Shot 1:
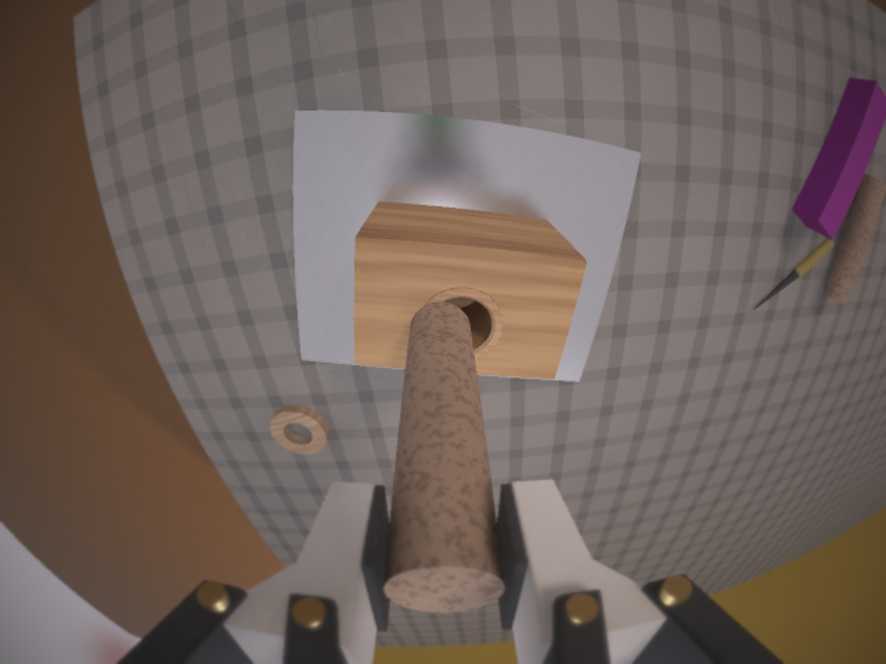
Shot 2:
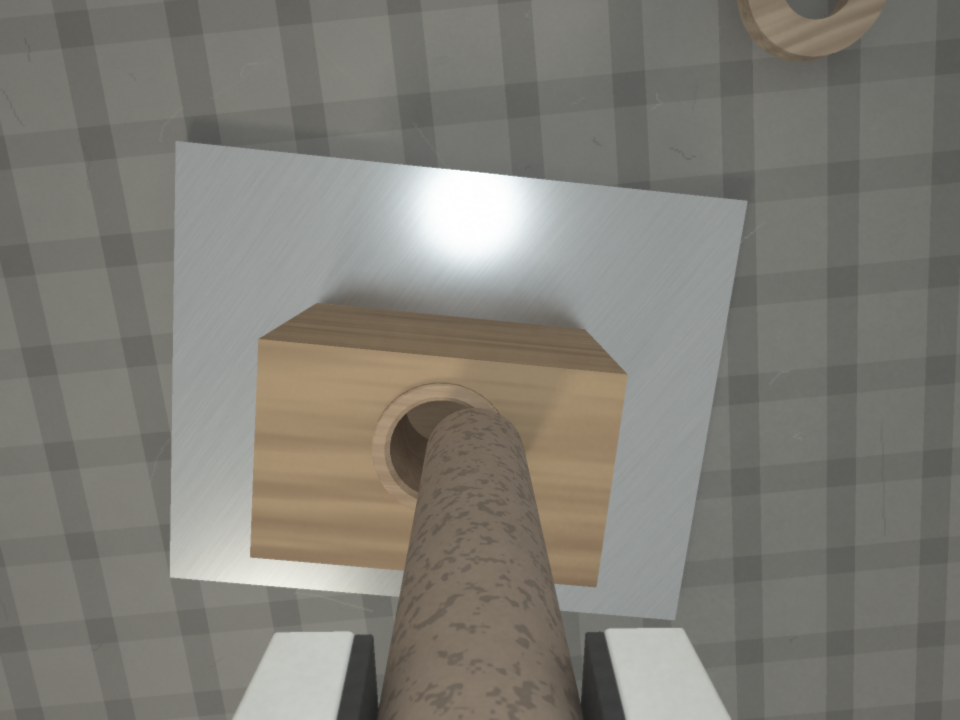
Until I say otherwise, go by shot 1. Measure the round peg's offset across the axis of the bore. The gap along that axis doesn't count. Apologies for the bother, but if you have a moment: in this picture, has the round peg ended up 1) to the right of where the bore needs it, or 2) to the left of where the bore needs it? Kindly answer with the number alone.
2
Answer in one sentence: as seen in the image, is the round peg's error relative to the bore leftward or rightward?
Its error is leftward.
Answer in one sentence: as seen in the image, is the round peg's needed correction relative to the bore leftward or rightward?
Its needed correction is rightward.
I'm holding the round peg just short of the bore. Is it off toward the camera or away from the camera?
It's off toward the camera.
